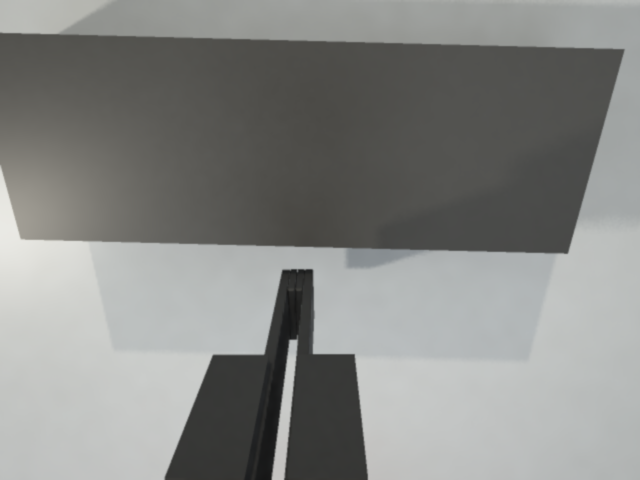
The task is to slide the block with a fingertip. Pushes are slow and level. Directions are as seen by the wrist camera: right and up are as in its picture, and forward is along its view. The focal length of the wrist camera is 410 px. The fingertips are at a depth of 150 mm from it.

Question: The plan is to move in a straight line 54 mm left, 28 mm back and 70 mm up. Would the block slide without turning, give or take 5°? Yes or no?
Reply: No

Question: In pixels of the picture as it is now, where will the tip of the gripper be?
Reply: [112, 72]
